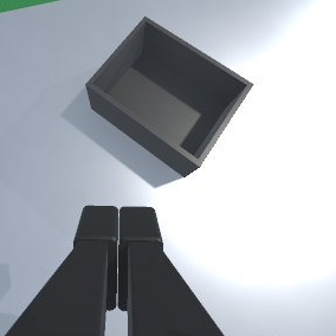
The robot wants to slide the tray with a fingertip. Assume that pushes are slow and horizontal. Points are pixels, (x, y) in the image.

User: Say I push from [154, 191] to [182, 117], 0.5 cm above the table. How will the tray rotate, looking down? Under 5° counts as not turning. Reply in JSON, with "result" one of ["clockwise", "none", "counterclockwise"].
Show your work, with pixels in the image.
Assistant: In the image, it goes mostly up.
The center of mass is at [164, 100]. Projected to the push's height, it's at [161, 107].
The push's line passes right of the center of mass.
Pushing up, right of the center of mass, turns it counterclockwise.
Answer: {"result": "counterclockwise"}
